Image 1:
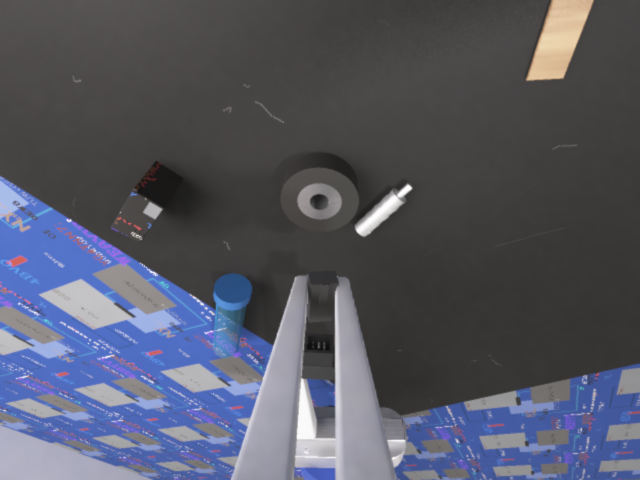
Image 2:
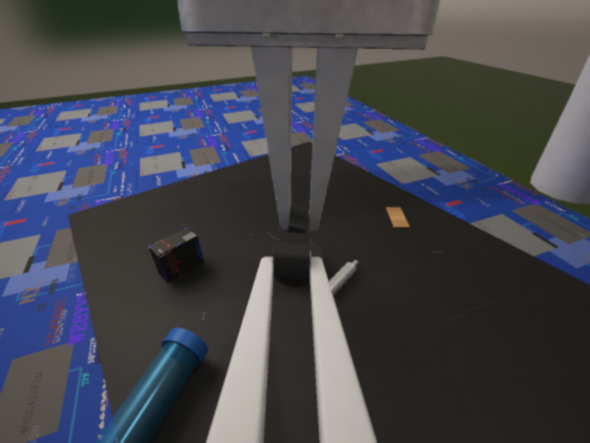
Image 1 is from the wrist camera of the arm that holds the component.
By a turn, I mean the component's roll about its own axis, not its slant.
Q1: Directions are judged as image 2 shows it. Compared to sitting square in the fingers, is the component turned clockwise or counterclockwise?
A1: Clockwise
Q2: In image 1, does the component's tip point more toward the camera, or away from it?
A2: Away
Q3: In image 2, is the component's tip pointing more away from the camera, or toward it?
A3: Toward
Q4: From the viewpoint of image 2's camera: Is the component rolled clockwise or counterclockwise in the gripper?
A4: Clockwise
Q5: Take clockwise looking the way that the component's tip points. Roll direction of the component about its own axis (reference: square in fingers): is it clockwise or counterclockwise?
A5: Counterclockwise
